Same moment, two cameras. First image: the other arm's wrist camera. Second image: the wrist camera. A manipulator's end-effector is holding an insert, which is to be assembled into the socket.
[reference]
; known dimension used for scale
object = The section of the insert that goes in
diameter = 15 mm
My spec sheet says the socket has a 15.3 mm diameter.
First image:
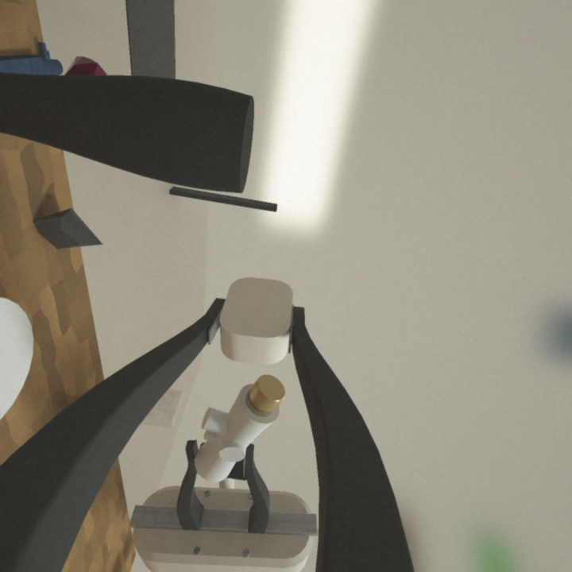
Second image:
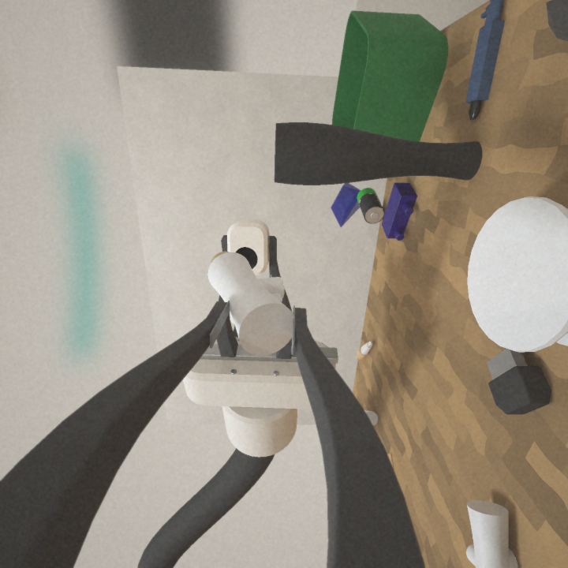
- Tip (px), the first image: (271, 387)
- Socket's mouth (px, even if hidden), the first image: (257, 344)
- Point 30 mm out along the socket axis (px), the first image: (255, 391)
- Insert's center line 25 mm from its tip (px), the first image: (248, 417)
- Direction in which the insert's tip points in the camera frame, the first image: [0.49, -0.73, -0.48]
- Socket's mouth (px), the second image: (245, 259)
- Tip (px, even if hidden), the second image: (224, 264)
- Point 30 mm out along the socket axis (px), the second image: (237, 272)
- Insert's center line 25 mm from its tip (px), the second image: (236, 282)
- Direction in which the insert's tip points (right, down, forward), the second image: [-0.37, -0.41, 0.83]
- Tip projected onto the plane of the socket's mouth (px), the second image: (234, 251)
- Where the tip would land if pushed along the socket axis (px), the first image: (276, 337)
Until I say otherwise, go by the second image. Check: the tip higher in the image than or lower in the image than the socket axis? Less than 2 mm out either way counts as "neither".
Higher
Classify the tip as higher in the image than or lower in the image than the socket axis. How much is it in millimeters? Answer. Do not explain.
4.9 mm higher
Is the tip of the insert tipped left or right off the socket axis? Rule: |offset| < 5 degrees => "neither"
Left
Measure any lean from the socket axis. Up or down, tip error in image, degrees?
Up 7°
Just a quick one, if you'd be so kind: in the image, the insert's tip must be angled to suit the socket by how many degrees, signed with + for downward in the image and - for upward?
+7°
